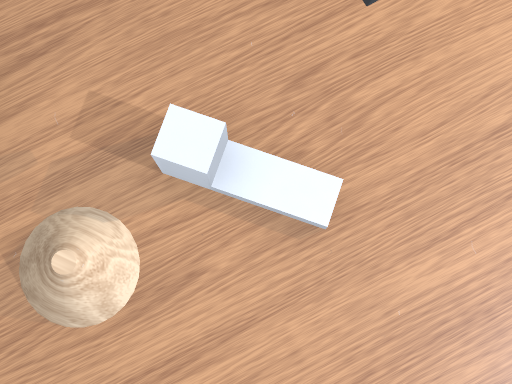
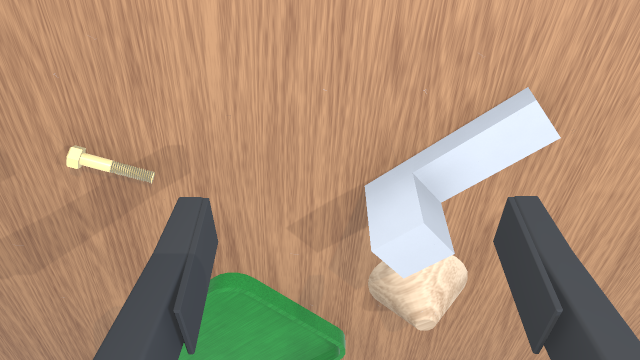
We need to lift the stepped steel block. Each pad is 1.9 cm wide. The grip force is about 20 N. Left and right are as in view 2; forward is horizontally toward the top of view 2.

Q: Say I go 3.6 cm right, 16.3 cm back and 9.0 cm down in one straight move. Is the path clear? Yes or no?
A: Yes
